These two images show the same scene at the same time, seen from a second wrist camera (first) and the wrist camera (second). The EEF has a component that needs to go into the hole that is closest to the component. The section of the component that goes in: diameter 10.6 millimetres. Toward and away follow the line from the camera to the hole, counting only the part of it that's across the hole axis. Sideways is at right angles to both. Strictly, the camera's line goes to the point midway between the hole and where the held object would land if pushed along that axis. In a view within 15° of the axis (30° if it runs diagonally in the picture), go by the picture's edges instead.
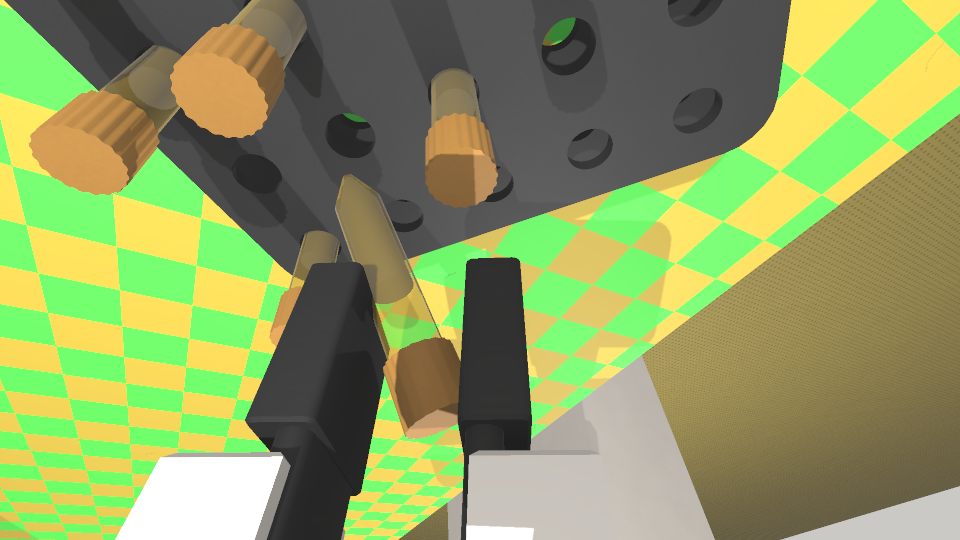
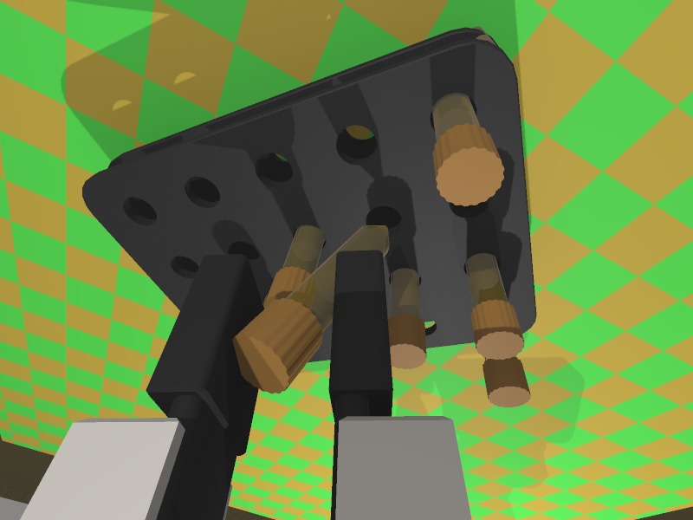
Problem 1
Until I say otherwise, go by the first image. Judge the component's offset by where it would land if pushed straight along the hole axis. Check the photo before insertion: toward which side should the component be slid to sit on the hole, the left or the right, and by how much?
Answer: The left, 1.6 mm
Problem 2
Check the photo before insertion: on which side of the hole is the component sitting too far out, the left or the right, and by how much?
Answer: The right, 1.6 mm
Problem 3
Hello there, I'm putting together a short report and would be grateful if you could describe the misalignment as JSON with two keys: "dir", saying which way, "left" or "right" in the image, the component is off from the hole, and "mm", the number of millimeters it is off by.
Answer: {"dir": "right", "mm": 1.6}
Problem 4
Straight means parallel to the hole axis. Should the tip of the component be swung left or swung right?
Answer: It should be swung right.
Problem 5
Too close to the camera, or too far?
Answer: Too far.
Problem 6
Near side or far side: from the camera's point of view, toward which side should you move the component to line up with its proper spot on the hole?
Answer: Near side
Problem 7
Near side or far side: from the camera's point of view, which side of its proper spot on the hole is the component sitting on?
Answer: Far side
